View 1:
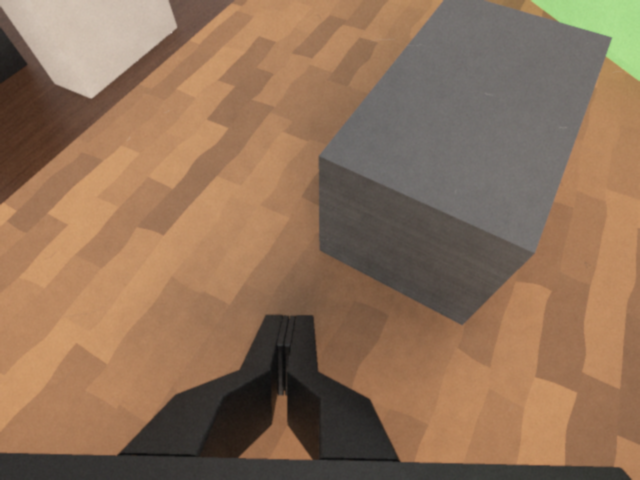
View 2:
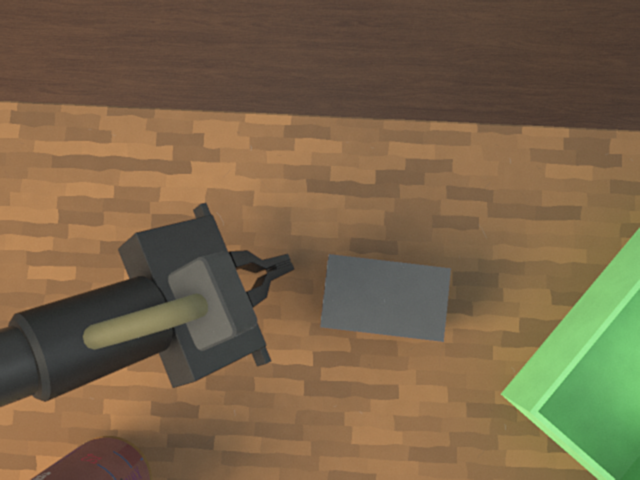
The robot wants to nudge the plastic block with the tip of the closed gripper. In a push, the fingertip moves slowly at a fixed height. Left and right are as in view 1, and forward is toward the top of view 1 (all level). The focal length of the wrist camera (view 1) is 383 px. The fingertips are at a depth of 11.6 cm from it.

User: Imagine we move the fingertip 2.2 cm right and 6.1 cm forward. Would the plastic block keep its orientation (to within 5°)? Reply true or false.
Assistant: false

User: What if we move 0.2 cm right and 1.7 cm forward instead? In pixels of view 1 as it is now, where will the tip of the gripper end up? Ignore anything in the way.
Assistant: [297, 284]
